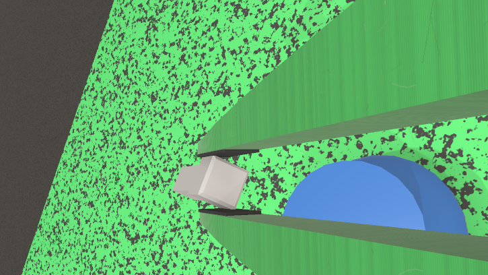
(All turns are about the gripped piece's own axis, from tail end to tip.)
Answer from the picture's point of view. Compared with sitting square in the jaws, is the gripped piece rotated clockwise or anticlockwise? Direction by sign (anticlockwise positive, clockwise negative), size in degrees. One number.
-24

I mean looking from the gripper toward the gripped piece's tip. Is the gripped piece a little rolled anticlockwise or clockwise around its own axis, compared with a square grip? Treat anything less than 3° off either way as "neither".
Clockwise
